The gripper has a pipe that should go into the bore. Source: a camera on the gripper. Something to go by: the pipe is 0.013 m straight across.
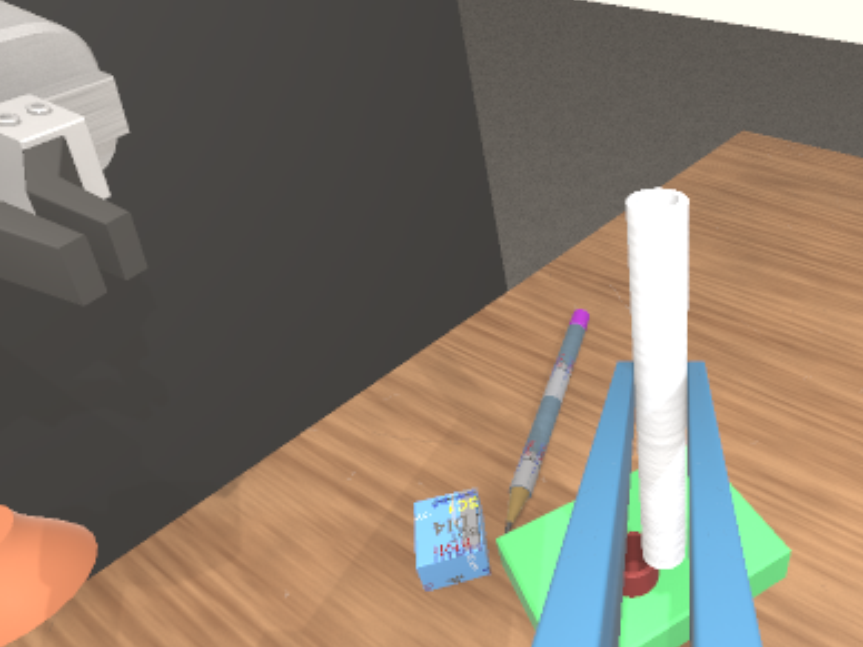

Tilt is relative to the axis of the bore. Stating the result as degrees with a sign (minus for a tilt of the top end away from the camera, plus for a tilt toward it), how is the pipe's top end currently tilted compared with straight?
-4°
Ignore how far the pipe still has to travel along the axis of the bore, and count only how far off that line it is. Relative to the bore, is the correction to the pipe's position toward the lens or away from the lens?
Away from the lens
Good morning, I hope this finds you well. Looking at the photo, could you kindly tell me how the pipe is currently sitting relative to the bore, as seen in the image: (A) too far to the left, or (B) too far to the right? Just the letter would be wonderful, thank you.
B
